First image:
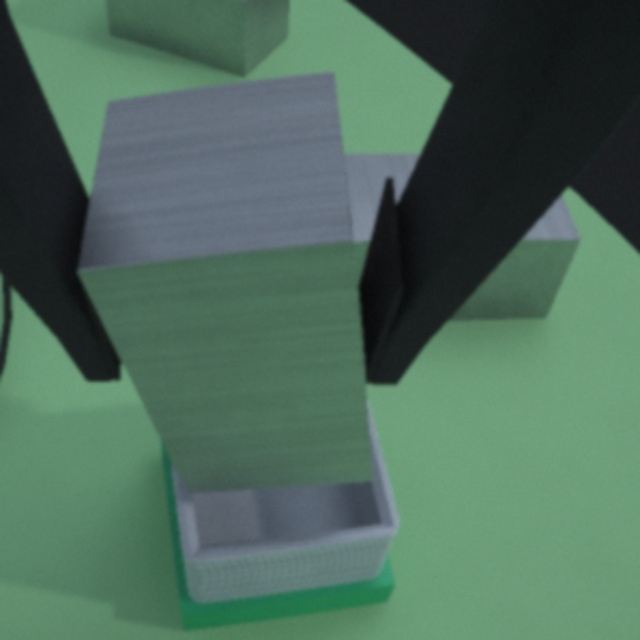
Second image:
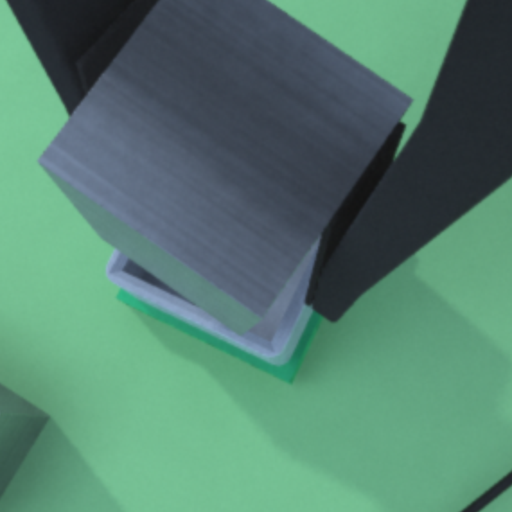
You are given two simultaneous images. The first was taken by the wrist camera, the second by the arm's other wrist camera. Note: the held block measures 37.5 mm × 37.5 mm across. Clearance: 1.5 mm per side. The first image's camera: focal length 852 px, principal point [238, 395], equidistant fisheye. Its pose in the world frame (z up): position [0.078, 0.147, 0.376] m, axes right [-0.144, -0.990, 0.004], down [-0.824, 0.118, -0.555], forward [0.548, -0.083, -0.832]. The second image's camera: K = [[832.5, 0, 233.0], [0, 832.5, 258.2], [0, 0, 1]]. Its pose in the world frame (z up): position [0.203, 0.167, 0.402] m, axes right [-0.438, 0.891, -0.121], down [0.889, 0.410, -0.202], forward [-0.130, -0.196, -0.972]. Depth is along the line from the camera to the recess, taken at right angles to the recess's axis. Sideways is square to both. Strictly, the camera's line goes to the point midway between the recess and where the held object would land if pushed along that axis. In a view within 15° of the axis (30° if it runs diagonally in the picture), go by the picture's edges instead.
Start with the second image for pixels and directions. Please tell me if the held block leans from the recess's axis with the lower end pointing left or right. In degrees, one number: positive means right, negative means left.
-6

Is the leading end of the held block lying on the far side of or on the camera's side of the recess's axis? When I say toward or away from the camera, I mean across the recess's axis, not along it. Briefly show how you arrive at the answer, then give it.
The second image: lower end at [219, 218], recess at [231, 229]
The first image: lower end at [278, 408], recess at [276, 452]
Let g be the gap along the axis, d the offset away from the second image's camera, and s the offset to the right in the second image
s ≈ -1.2 mm
In the second image it looks 3.3 mm out along the axis: 0.27 g + 0.96 d + 0.01 s = 3.3
In the first image it looks 9.3 mm out along the axis: 0.5 g - 0.33 d - 0.8 s = 9.3
Solving: g = 16.0 mm, d = -1.0 mm
Final answer: Camera's side

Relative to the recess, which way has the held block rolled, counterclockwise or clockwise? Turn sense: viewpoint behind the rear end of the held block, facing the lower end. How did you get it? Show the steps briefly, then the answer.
Across its lower end, its midline runs from [150, 170] to [288, 266]
Matched to the recess, that would run from [143, 181] to [295, 255]
So it's rolled about 9° clockwise
Final answer: Clockwise

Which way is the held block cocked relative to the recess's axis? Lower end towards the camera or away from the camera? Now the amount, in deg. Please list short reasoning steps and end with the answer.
Lower end at [219, 218]
50 mm back along its center line: [224, 164]
If it were straight, that would be at [177, 142]
The difference has a component of 40.8 px towards the camera
At about 5.78 px/mm, that's 40.8 / 5.78 = 7.1 mm
Its rear end leans asin(7.1 / 50) = 8° that way, so its lower end points away from the camera
Final answer: Away, 8°
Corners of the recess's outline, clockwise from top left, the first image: [178, 389], [345, 370], [383, 520], [198, 545]
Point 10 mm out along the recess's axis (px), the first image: [278, 429]
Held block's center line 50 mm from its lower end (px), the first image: [238, 251]
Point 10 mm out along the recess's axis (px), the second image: [225, 218]
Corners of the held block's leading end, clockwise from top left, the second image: [199, 104], [336, 198], [240, 336], [100, 238]
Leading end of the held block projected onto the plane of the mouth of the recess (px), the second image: [228, 234]
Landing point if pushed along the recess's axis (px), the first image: [275, 446]

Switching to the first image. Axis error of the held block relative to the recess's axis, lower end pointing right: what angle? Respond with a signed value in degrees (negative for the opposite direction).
10

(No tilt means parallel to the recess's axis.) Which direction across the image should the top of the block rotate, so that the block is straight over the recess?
Right
